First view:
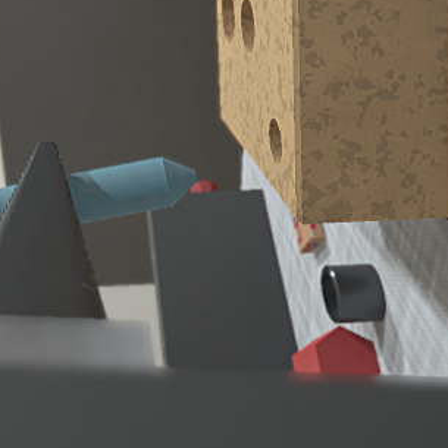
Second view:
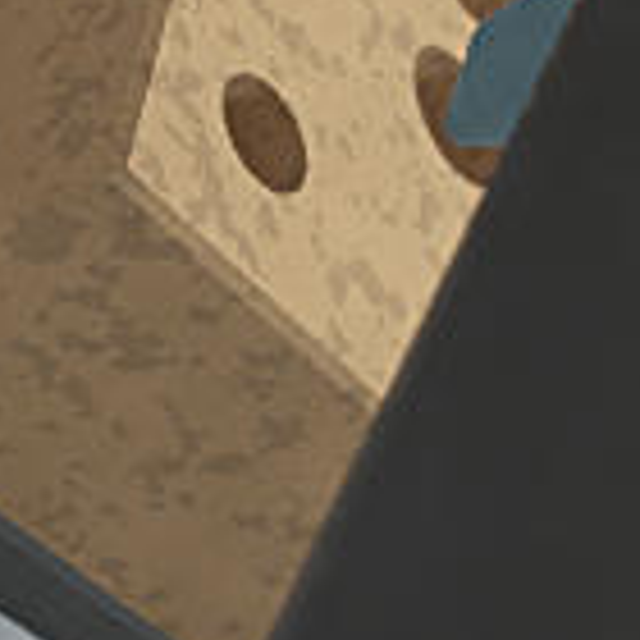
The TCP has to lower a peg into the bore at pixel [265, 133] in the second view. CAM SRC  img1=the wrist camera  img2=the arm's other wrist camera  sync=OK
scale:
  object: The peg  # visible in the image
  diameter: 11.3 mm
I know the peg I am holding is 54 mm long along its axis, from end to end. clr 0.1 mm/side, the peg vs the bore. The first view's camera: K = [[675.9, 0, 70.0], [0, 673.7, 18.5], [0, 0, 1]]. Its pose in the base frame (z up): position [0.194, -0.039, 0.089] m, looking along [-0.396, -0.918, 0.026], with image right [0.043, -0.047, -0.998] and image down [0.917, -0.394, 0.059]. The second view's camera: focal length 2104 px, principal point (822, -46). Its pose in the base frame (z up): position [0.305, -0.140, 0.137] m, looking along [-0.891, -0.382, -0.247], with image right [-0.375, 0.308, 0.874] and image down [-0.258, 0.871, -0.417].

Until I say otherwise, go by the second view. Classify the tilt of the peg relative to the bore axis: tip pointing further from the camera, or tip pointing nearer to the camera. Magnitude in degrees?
further, 3°
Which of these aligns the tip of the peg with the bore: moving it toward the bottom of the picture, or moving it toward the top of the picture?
up
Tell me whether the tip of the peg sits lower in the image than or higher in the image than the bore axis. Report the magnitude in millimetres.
lower, 6.6 mm
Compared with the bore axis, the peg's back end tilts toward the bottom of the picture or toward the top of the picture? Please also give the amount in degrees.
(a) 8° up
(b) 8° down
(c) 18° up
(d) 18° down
a
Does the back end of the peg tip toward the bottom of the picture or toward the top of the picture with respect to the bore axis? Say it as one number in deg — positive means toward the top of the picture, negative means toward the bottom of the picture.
8
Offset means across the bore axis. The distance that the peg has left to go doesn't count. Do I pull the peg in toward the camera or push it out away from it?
Push it out away from the camera, 13.6 mm.
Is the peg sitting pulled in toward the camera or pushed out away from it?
Pulled in toward the camera, 13.6 mm.
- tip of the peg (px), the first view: (195, 176)
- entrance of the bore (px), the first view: (275, 141)
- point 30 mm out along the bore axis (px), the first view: (156, 147)
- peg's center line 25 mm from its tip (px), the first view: (90, 195)
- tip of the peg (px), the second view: (455, 130)
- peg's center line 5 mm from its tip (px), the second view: (503, 97)
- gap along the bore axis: 22.5 mm
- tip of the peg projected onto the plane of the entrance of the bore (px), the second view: (222, 242)
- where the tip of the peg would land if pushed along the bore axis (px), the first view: (293, 171)
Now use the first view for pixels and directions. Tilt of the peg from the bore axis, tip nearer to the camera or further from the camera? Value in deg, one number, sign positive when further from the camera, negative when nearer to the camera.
-5
